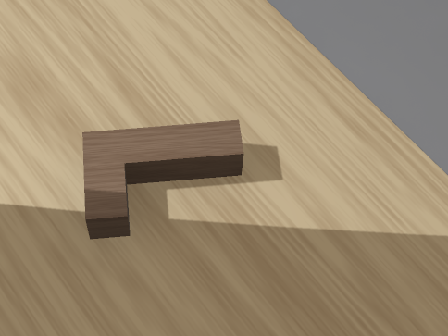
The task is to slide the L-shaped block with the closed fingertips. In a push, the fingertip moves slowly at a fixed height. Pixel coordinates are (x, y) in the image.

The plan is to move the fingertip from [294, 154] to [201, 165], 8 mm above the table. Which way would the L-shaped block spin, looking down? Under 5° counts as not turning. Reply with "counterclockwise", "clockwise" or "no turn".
no turn
